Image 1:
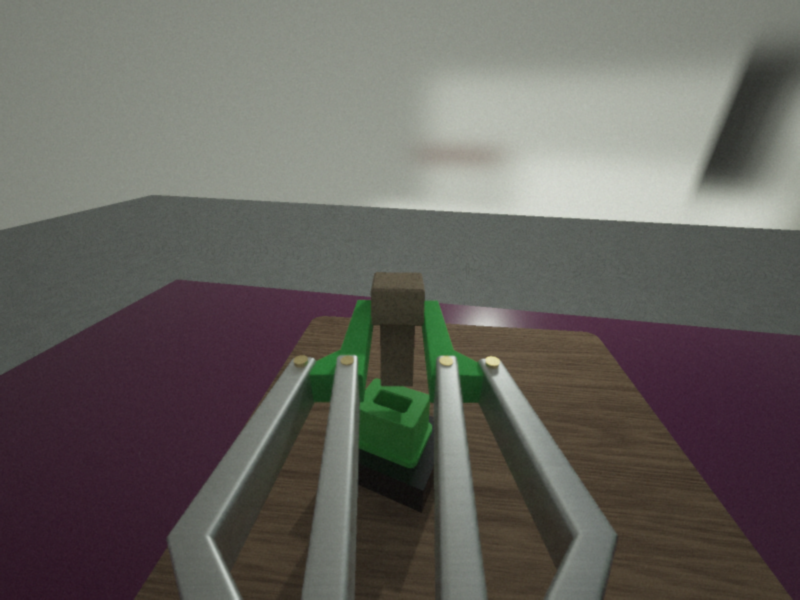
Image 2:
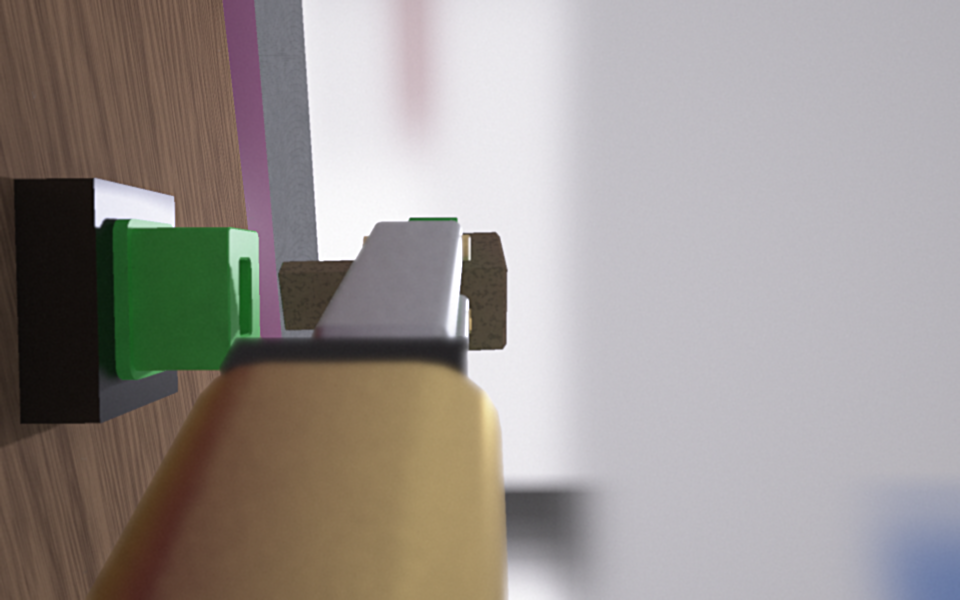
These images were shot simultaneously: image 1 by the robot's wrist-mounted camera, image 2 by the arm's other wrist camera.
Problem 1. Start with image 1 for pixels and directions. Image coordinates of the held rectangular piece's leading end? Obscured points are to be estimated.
(396,382)
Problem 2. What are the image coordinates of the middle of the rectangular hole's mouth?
(392,400)
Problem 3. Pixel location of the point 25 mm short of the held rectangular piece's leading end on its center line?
(397,338)
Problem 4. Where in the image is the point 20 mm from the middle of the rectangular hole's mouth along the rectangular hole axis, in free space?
(392,368)
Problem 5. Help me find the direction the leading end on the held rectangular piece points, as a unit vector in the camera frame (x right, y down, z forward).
[-0.02, 0.91, 0.42]
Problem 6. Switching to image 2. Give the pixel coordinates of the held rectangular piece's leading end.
(283,296)
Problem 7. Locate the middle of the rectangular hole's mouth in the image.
(245,297)
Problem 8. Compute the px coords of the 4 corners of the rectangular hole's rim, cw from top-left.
(238,259), (250,259), (252,333), (240,336)
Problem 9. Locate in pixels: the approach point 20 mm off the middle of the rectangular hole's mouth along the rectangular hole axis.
(329,296)
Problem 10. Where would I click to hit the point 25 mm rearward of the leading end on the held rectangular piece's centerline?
(386,292)
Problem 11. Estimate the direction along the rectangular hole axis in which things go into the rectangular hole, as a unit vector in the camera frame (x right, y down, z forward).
[-1.00, 0.00, 0.00]
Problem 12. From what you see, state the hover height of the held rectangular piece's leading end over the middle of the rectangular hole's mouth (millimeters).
7.8
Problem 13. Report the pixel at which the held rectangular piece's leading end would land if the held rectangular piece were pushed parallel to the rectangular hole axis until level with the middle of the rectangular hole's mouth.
(251,296)
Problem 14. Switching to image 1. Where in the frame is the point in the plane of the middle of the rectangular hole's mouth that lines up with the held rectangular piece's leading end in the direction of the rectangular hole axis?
(396,394)
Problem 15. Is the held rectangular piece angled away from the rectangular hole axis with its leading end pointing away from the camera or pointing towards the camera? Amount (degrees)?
4° towards
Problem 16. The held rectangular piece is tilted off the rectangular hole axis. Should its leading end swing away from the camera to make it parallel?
Yes
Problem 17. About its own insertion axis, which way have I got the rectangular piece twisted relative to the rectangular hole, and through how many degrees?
Counterclockwise, through 24 degrees.
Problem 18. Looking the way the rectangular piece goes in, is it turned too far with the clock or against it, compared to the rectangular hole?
Against it
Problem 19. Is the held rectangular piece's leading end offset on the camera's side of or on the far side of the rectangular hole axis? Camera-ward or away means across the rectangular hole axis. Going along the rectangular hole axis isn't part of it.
Far side
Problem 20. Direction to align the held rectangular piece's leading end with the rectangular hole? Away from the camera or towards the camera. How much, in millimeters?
4.7 mm towards
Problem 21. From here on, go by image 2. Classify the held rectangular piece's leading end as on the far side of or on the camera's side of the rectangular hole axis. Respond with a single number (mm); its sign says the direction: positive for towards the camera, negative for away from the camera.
-5.1
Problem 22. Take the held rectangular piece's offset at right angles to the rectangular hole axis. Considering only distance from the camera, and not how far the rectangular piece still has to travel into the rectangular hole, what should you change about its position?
Move it closer to the camera
